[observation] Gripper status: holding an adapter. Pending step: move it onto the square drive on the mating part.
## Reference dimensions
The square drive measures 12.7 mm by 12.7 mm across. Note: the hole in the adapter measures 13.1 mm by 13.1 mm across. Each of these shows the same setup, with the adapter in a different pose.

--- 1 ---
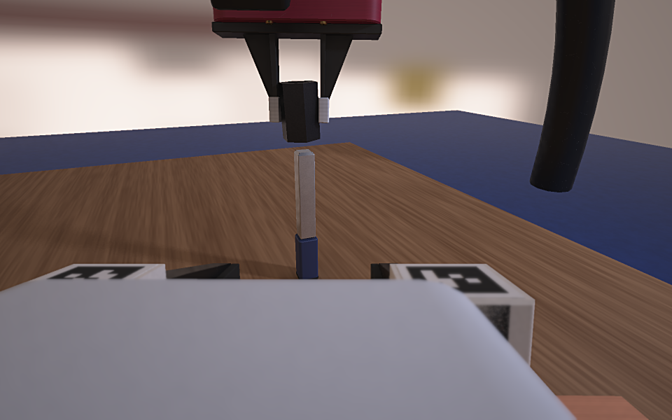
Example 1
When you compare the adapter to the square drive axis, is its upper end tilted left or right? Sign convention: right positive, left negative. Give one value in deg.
-2
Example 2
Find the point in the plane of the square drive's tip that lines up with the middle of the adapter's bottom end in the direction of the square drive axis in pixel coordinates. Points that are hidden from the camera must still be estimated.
(301, 150)
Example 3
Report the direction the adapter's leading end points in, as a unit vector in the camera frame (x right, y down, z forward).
[0.03, 0.91, 0.41]

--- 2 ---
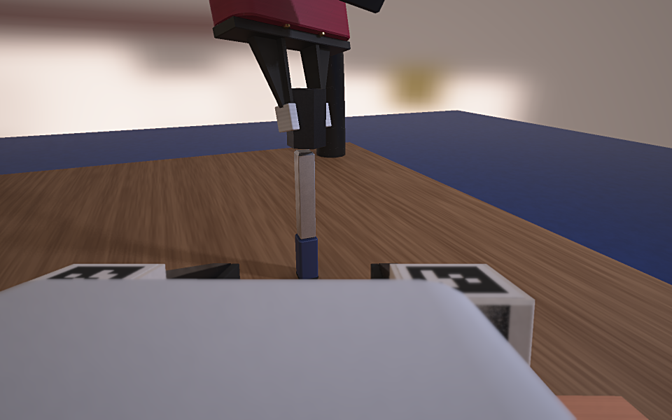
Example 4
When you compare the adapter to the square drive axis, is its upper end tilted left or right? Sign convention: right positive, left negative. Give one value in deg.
1
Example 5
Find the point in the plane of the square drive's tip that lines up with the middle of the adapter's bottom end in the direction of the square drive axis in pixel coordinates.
(306, 152)
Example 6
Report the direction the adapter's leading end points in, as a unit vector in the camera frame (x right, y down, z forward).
[-0.02, 0.94, 0.35]

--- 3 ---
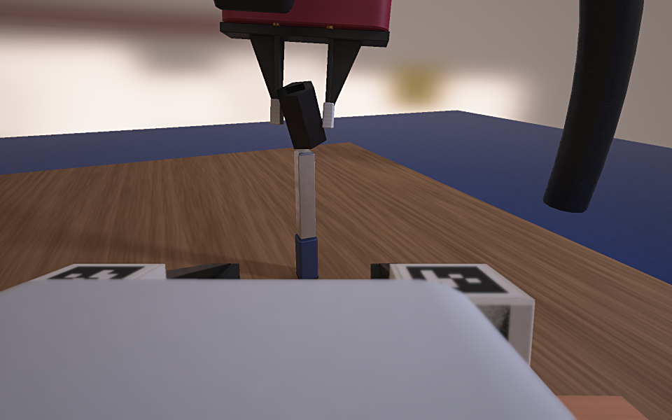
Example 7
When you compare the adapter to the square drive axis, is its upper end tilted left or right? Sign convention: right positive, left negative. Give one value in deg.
-13
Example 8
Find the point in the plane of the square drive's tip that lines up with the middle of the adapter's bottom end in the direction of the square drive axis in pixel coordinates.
(309, 150)
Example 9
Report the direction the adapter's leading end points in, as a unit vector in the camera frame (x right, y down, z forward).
[0.19, 0.76, 0.62]

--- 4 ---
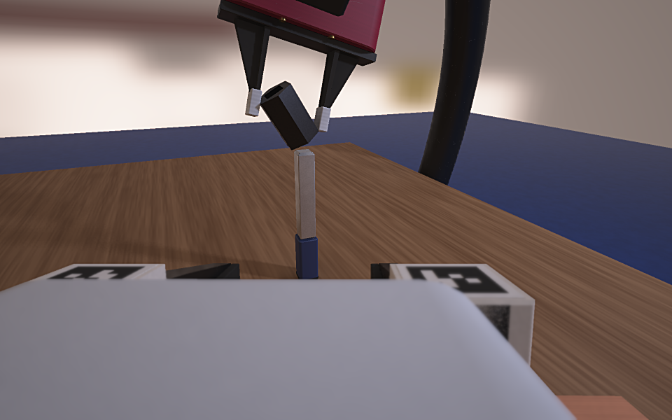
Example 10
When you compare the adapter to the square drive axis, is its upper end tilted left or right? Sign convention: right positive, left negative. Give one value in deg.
-29
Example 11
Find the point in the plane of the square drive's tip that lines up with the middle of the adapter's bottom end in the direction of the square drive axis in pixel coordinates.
(302, 149)
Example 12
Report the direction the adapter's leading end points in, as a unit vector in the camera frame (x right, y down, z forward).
[0.45, 0.68, 0.57]

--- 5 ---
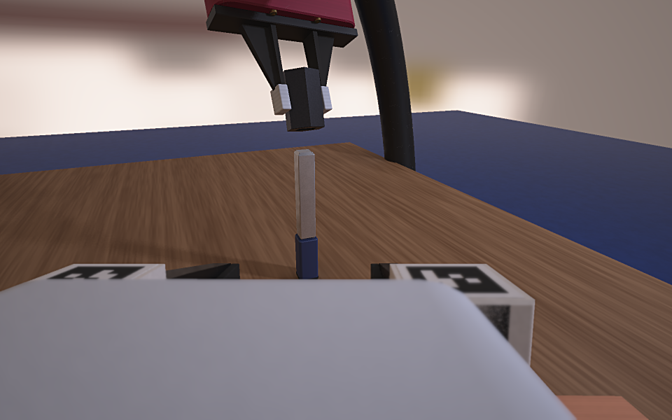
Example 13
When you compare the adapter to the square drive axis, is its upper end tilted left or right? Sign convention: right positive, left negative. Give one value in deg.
-5
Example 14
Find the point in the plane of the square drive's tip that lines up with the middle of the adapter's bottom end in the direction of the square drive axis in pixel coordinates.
(306, 151)
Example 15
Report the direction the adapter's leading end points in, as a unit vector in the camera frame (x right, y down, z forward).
[0.10, 0.99, 0.13]

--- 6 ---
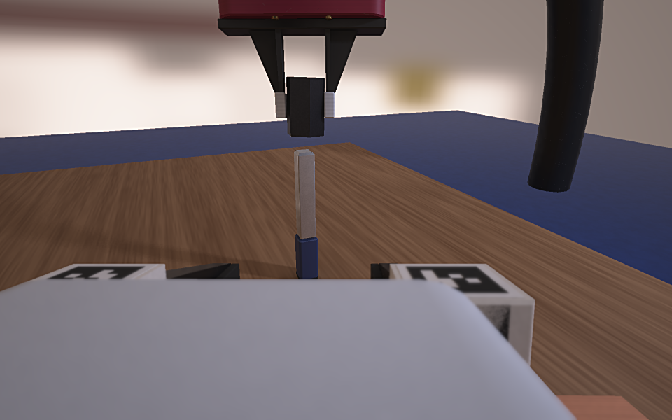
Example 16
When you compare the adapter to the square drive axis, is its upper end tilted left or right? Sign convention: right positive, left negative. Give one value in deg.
1
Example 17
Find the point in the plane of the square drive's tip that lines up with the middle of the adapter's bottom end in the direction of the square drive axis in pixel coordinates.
(305, 150)
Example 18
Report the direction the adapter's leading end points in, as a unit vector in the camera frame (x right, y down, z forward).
[-0.03, 0.94, 0.34]

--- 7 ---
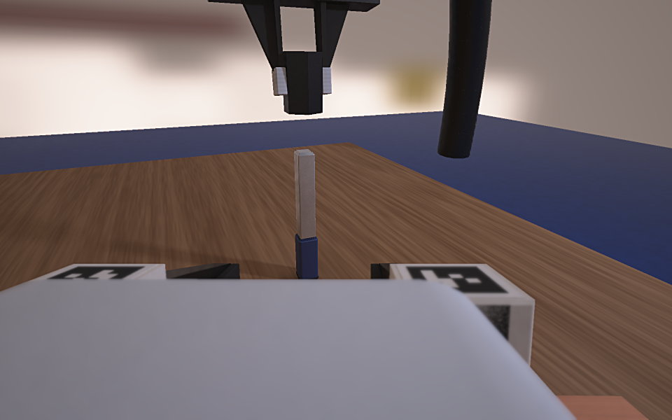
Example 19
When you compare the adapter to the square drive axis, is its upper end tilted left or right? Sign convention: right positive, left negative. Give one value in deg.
0
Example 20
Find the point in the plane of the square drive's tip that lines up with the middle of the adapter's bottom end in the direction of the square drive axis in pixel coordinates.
(304, 150)
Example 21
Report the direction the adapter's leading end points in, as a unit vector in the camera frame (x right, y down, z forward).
[-0.01, 0.92, 0.40]

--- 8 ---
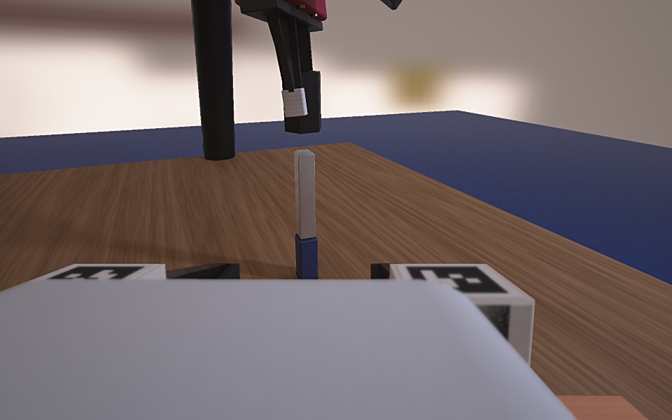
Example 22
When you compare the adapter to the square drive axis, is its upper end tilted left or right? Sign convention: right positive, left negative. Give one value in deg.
-1
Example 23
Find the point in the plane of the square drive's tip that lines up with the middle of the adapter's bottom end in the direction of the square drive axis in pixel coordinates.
(304, 150)
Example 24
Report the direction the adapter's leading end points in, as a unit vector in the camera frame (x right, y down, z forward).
[0.00, 0.91, 0.42]
